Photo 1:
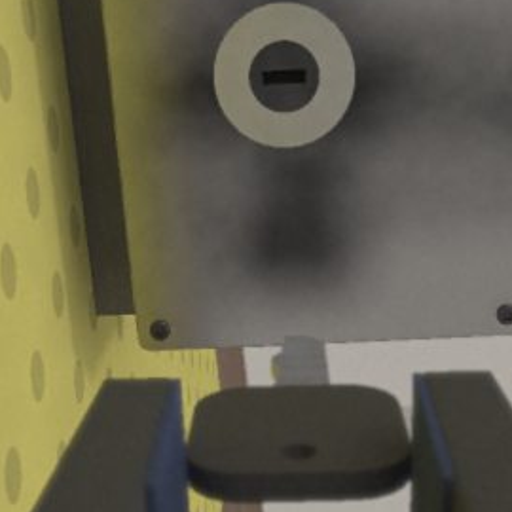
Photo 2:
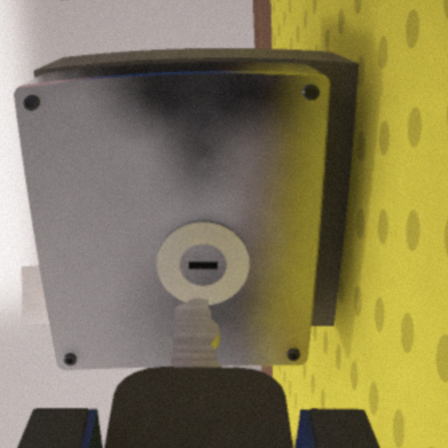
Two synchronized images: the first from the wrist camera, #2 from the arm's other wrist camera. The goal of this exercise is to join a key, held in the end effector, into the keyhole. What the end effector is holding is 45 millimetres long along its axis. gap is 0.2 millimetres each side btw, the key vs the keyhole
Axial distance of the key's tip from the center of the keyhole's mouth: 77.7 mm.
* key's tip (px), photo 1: (293, 343)
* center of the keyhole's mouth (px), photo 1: (284, 77)
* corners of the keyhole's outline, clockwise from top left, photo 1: (261, 71), (306, 68), (306, 82), (262, 85)
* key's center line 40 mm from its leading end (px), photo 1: (298, 464)
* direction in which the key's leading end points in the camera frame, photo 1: [0.00, -0.32, 0.95]
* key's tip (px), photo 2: (200, 304)
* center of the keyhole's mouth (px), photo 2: (203, 265)
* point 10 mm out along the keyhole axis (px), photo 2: (203, 279)
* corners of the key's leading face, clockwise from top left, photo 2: (193, 298), (208, 298), (208, 310), (193, 309)
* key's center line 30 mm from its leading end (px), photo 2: (199, 416)
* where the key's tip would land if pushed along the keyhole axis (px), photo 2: (200, 179)
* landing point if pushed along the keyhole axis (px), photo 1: (291, 211)
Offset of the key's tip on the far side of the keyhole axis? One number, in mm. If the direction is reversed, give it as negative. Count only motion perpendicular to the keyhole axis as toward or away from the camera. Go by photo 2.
-28.2
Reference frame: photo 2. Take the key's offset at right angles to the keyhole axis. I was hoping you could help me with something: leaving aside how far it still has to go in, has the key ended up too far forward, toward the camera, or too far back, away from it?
forward
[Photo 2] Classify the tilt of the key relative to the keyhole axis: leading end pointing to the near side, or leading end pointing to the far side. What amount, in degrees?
near side, 2°
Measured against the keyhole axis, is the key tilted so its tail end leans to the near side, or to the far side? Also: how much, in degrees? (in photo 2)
far side, 2°
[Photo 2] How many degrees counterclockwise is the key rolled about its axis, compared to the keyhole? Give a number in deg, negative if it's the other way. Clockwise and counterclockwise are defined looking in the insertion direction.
-1
